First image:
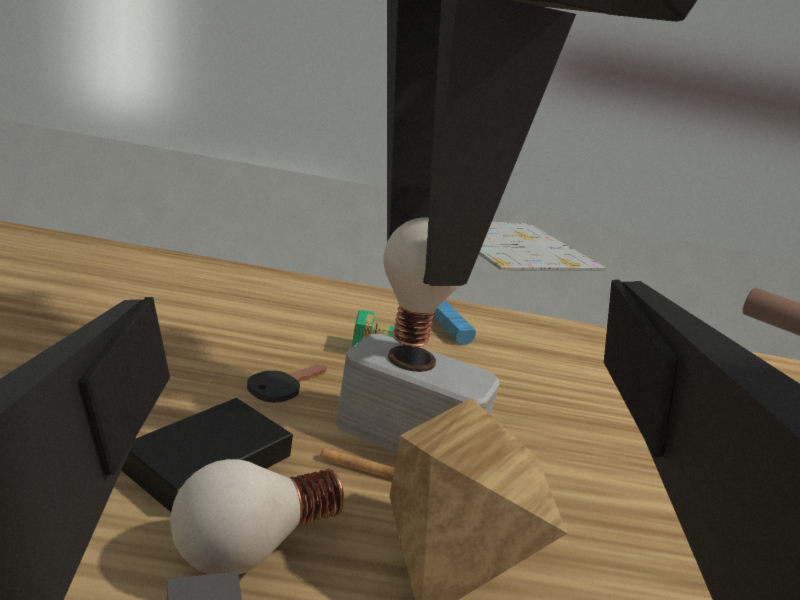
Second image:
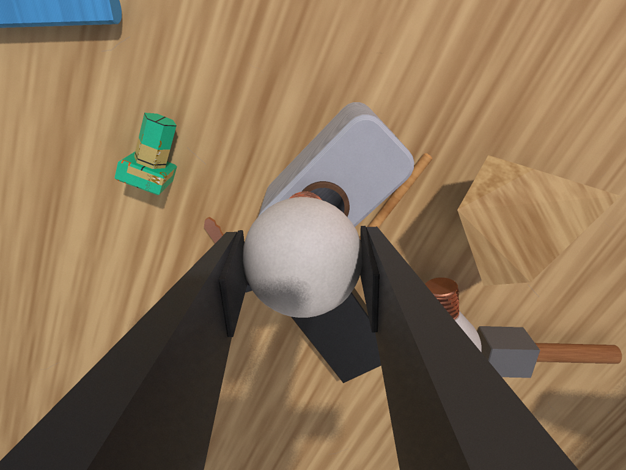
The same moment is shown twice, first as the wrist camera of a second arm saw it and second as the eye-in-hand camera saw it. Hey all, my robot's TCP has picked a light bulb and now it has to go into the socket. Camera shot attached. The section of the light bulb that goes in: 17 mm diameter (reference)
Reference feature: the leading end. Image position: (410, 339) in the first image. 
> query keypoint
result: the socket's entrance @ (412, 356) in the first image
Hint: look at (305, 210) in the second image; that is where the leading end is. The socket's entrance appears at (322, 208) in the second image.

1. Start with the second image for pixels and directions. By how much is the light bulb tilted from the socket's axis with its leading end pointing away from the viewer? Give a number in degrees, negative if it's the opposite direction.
0.0
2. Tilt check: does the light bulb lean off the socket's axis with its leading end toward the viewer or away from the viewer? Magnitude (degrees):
0.0°
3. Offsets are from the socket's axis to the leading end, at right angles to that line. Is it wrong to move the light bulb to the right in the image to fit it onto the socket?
No
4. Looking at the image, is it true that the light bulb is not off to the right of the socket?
Yes
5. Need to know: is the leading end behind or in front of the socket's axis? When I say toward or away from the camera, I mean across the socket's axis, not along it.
In front
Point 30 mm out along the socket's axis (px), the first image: (424, 294)
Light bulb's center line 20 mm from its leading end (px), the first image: (418, 298)
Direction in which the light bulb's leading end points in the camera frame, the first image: [-0.17, 0.91, 0.38]
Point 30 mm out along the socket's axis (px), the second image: (324, 240)
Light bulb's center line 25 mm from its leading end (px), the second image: (303, 238)
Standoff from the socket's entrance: 4.8 mm
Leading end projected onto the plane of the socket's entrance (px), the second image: (305, 206)
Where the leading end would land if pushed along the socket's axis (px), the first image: (408, 348)
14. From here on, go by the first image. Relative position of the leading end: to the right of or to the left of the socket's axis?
Left
